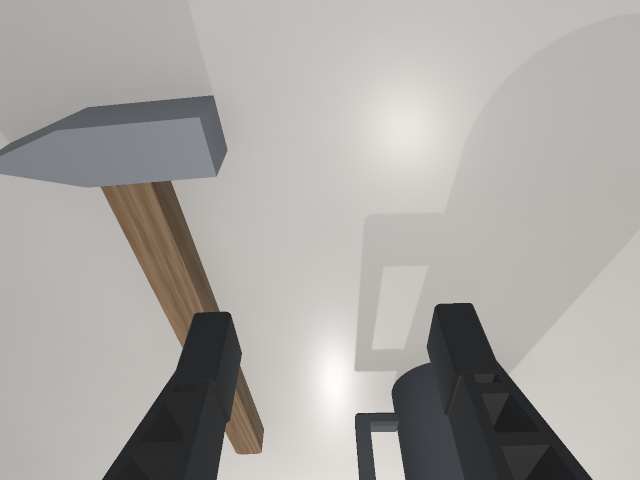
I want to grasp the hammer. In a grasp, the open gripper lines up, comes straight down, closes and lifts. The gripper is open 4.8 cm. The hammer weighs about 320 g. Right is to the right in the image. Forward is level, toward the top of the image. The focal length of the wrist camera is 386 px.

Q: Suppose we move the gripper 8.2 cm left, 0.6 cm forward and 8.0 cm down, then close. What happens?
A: A finger hits the hammer on the way in.
